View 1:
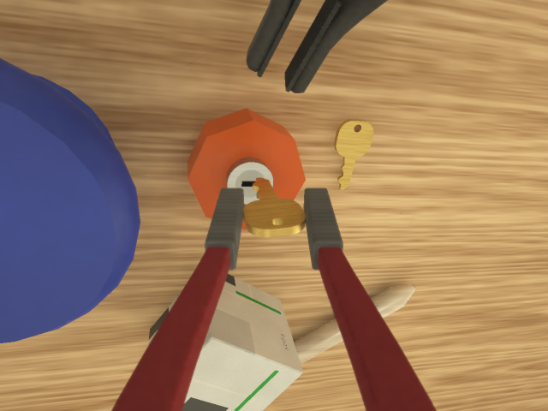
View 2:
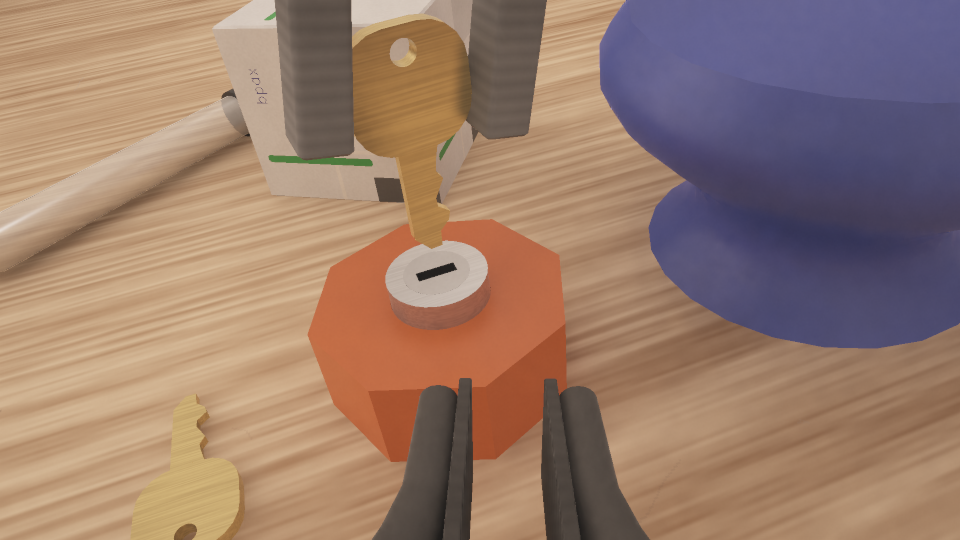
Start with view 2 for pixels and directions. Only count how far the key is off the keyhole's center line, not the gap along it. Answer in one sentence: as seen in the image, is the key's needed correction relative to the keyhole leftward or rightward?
Its needed correction is leftward.
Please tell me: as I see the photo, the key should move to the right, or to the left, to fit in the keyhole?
To the left
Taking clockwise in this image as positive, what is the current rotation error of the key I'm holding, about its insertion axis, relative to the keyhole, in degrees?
-6°
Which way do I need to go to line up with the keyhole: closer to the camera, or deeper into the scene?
Deeper into the scene.
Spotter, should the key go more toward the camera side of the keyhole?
No
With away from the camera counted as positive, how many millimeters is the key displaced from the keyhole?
-7.4 mm
